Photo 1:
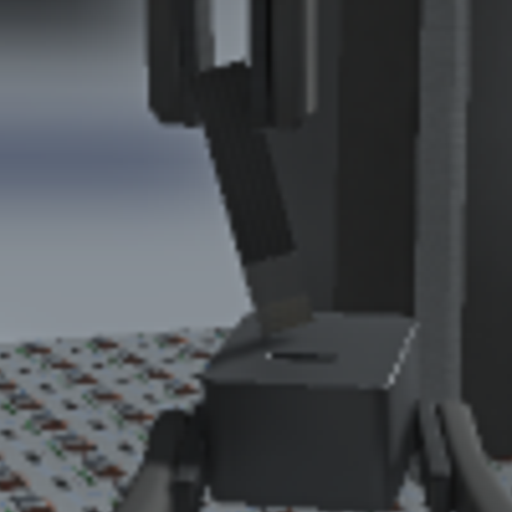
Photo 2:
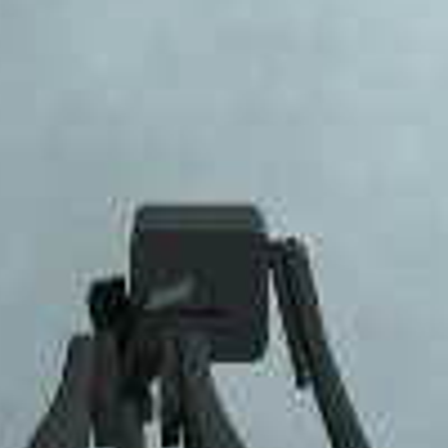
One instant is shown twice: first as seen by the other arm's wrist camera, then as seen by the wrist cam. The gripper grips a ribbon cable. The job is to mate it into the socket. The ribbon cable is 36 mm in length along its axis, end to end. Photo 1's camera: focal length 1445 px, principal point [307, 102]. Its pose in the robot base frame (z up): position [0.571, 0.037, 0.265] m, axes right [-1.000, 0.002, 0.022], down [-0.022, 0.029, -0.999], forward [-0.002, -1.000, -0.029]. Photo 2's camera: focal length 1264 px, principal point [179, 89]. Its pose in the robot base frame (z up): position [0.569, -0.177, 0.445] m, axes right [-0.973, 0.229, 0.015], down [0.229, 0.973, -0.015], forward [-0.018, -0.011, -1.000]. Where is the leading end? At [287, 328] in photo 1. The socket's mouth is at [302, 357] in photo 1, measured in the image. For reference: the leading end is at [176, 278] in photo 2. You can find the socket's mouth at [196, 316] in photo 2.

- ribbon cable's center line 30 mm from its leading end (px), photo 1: [229, 112]
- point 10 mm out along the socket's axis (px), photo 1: [298, 280]
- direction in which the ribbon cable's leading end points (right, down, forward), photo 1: [0.24, 0.93, 0.29]
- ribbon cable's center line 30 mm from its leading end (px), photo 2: [139, 367]
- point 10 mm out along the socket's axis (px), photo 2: [197, 338]
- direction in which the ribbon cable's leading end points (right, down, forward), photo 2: [0.18, -0.29, 0.94]
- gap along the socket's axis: 0.001 m
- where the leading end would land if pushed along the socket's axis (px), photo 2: [176, 277]
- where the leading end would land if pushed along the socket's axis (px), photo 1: [288, 335]
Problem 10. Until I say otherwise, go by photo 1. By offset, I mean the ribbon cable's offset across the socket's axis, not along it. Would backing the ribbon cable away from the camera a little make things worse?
Yes
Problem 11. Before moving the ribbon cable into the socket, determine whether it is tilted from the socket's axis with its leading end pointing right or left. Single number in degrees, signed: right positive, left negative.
11
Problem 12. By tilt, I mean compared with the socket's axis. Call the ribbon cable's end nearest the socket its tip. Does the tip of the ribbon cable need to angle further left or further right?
Further left
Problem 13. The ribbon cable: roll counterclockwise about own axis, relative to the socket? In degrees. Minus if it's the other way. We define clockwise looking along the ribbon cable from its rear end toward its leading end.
22
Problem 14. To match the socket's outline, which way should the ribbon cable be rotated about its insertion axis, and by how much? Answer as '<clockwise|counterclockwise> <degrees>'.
clockwise 22
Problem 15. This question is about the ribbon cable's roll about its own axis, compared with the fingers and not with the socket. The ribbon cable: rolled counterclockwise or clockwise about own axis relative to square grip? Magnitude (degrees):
counterclockwise, 23 degrees
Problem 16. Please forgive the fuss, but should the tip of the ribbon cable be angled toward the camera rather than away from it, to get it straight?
Yes
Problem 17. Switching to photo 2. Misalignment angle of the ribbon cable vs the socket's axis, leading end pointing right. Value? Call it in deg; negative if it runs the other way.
10
